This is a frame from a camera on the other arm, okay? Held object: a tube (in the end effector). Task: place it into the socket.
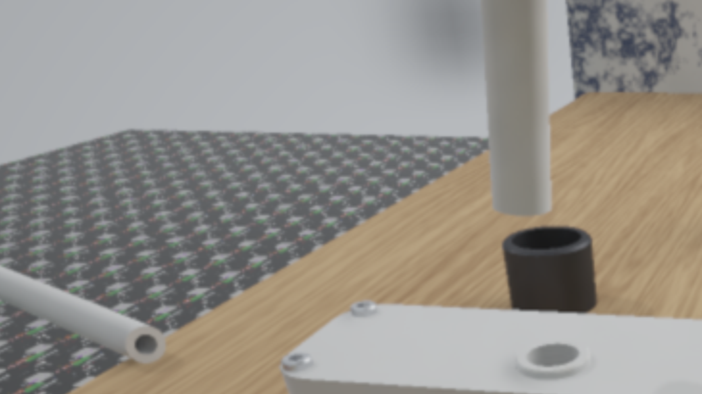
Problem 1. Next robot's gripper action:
Tilt the tube's tail end 6° to the left, pivoting on its tip. Shift the tube 2 mm to the right and 3 mm nearer to the camera. Then guide it straight in.
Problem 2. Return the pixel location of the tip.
(521, 207)
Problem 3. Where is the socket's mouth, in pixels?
(552, 354)
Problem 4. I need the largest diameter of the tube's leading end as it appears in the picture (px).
58
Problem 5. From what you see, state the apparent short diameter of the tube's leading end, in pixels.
17
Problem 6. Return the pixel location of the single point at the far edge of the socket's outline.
(551, 343)
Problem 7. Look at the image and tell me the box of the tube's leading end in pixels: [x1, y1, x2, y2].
[492, 199, 550, 216]
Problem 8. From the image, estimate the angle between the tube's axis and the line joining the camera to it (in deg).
74
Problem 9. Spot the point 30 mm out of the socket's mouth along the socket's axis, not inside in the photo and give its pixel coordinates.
(534, 210)
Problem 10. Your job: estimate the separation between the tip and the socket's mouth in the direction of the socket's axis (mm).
30
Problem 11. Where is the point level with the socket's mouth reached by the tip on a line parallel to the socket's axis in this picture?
(540, 349)
